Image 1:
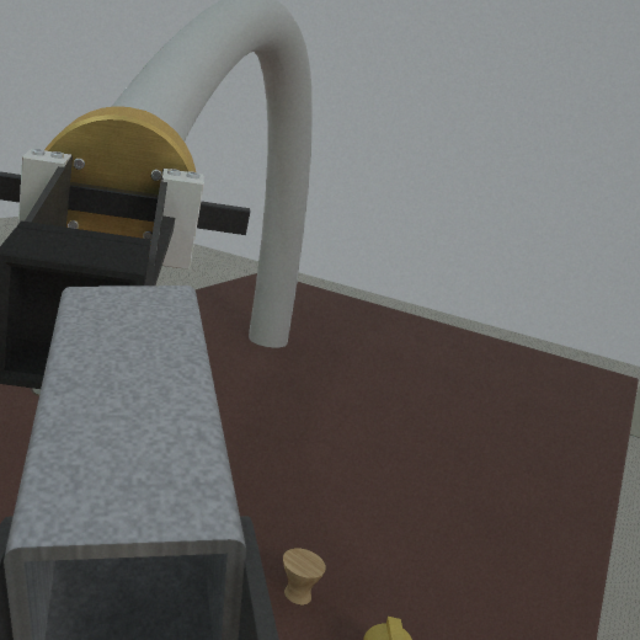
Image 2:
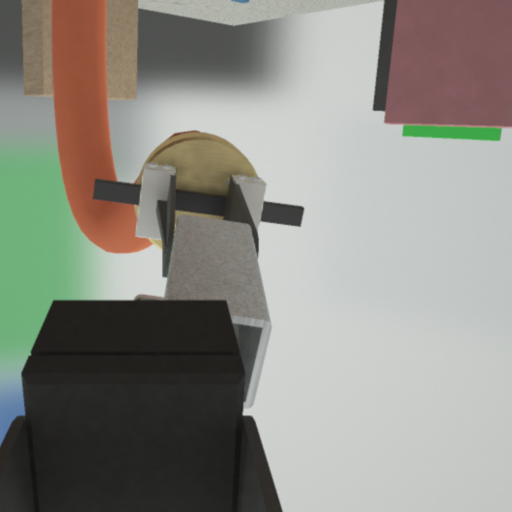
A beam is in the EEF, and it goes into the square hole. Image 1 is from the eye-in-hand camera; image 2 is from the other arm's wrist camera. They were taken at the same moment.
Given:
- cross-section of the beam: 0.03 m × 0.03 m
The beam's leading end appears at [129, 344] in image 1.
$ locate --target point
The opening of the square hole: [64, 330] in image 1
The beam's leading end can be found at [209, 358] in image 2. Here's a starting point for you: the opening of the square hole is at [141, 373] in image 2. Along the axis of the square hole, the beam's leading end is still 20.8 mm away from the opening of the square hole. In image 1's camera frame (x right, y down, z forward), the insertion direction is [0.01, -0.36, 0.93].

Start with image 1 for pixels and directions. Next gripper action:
Tilt the beam's back end 5° left and 2° toward the camera, pivoting on its leading end. Turn it 7° clockwise, as seen from its back end. Shift the beam 16.5 mm left and 12.3 mm away from the camera. Then push it straight in.

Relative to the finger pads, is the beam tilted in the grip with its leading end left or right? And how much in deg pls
Left, 3°
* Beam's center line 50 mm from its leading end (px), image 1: [128, 505]
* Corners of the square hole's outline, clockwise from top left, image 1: [9, 268], [129, 285], [115, 388], [2, 373]
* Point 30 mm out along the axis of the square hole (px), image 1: [40, 391]
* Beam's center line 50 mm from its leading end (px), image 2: [209, 276]
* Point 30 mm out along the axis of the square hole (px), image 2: [145, 311]
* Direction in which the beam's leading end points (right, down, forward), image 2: [-0.08, 0.35, -0.93]
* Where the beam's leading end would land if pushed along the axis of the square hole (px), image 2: [216, 408]
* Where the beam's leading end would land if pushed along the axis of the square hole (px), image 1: [136, 306]
